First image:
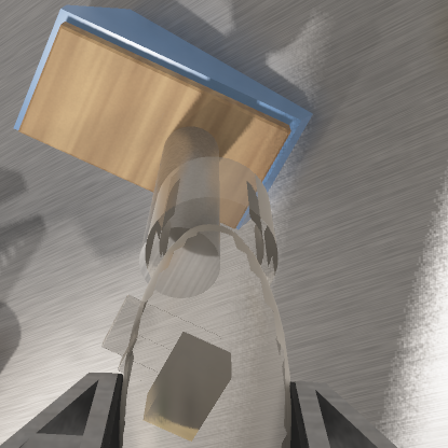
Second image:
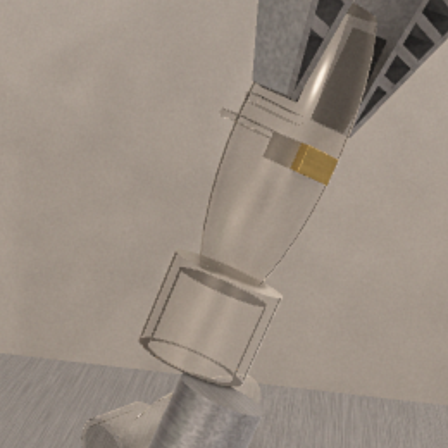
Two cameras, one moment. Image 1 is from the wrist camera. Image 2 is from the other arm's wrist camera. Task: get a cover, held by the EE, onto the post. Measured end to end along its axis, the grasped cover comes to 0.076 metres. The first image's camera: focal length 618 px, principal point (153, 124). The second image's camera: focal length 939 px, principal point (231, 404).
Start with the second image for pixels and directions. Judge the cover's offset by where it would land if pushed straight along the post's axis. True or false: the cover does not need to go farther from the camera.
True
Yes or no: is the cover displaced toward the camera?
No
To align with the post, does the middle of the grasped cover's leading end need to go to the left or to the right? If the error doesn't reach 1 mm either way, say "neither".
right
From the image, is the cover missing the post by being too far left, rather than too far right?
Yes
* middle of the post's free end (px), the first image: (179, 263)
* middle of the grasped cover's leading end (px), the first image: (212, 208)
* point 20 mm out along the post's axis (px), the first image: (173, 319)
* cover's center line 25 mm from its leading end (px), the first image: (210, 271)
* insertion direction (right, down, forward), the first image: [0.10, -0.32, 0.94]
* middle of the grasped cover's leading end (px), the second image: (190, 361)
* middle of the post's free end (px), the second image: (222, 394)
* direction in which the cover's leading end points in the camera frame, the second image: [-0.40, 0.88, 0.24]
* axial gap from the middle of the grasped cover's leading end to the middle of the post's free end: 0 mm
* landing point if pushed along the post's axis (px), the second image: (190, 363)
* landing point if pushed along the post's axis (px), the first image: (212, 207)
